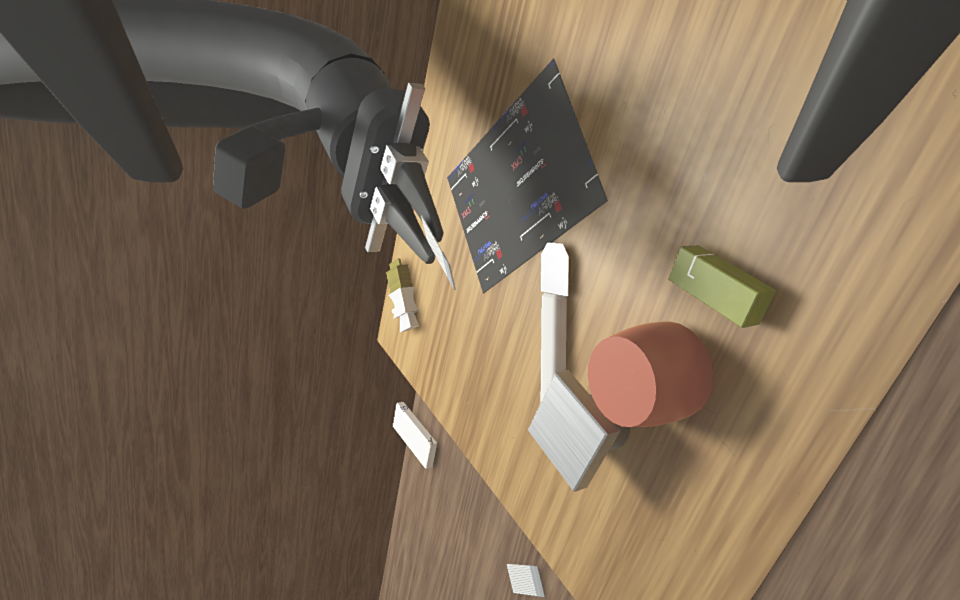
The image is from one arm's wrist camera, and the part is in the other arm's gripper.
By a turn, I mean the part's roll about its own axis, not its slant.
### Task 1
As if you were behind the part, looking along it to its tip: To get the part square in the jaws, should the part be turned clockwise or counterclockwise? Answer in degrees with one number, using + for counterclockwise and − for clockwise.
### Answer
27

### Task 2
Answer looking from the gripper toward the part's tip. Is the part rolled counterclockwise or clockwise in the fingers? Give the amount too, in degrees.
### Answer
27° clockwise

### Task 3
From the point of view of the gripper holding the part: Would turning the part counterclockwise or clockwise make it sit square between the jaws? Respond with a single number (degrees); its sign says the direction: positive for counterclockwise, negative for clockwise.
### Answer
27

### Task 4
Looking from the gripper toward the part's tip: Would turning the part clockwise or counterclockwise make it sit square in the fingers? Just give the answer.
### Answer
counterclockwise
